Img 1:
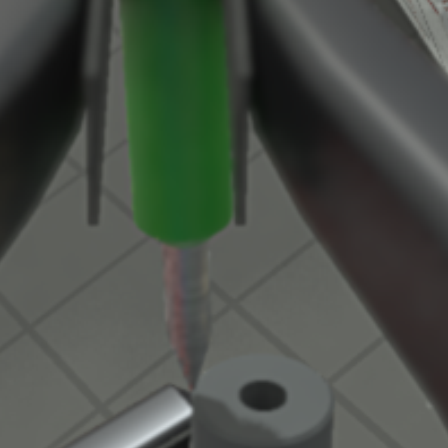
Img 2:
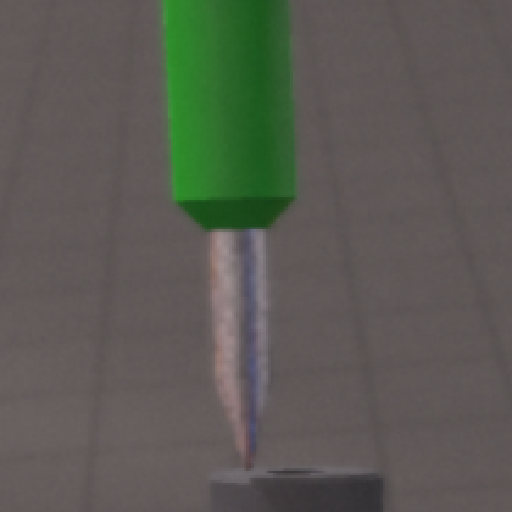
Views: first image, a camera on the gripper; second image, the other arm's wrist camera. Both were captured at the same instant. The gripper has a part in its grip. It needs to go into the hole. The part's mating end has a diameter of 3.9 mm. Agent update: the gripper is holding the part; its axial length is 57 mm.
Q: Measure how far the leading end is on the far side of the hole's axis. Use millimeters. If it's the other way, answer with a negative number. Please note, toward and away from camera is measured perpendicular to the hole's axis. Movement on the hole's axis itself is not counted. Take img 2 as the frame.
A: -5.2

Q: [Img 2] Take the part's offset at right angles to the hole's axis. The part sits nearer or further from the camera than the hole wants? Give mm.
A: Nearer, 5.2 mm.

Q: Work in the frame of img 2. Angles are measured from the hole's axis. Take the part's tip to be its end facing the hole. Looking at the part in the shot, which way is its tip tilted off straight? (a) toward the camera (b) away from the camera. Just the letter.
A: b

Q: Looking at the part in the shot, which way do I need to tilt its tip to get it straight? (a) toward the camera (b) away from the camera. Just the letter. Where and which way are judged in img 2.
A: a
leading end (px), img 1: (192, 388)
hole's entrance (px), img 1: (263, 395)
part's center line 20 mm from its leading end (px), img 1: (182, 193)
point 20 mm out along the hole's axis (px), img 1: (269, 201)
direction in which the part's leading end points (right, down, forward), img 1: [0.04, 0.91, 0.42]
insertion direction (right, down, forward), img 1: [-0.02, 0.91, 0.42]
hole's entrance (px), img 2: (295, 471)
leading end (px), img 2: (248, 469)
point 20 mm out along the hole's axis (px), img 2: (291, 183)
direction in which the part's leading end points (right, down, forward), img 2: [0.03, 0.97, 0.22]
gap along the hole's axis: 0.6 mm
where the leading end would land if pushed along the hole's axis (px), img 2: (248, 477)
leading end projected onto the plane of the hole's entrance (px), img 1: (192, 393)
